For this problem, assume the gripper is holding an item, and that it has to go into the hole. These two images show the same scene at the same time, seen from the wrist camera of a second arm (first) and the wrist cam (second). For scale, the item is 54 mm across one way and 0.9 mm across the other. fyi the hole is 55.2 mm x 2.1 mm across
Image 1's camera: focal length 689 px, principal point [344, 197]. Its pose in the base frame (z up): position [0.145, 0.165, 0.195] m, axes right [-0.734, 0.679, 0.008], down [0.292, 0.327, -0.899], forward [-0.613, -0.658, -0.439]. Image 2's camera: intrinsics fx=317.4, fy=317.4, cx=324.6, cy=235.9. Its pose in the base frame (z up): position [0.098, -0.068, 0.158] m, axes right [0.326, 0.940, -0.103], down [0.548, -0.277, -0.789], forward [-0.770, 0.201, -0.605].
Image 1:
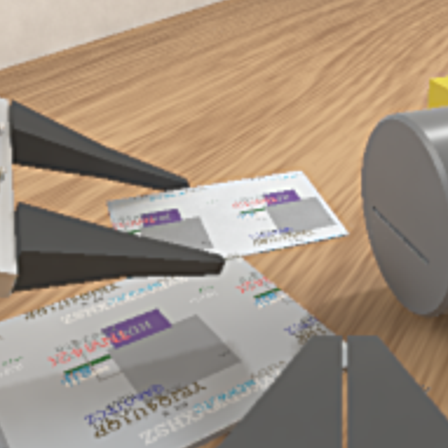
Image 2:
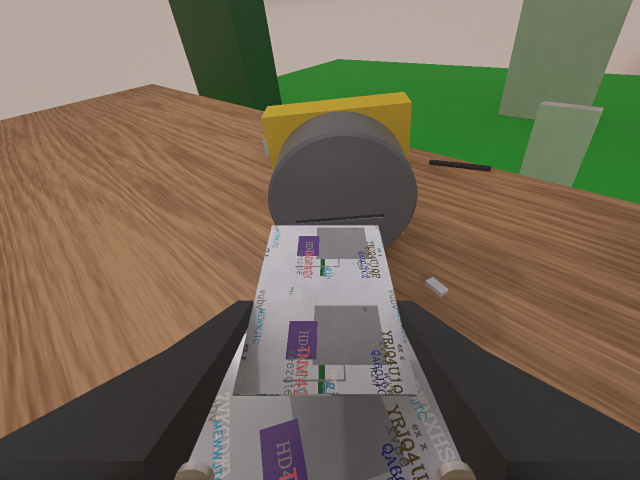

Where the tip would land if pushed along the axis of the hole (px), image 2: [325, 193]
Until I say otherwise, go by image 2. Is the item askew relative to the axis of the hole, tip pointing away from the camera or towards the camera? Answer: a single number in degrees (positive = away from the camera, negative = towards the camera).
1
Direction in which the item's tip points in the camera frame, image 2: [0.00, -0.60, 0.80]
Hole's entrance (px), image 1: [398, 233]
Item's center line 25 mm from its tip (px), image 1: [267, 210]
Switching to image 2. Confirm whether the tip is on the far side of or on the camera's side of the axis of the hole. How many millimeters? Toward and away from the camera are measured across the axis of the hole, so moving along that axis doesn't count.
18.5 mm to the camera's side
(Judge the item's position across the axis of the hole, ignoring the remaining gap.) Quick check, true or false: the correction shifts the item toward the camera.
False
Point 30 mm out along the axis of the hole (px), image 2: [341, 249]
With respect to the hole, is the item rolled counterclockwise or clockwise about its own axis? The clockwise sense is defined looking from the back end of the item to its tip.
Clockwise
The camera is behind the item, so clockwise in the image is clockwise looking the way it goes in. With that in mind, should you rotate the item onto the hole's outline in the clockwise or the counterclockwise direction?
Rotate it in the counterclockwise direction.
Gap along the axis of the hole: 33.2 mm
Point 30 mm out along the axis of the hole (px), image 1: [336, 245]
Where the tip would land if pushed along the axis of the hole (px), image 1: [393, 188]
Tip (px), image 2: [325, 226]
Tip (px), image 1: [323, 200]
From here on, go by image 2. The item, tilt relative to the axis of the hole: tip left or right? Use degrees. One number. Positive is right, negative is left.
-1
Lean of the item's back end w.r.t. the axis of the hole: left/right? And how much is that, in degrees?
1° right
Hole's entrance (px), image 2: [339, 218]
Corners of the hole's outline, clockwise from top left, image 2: [296, 220], [383, 214], [383, 216], [297, 223]
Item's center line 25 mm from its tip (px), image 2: [325, 258]
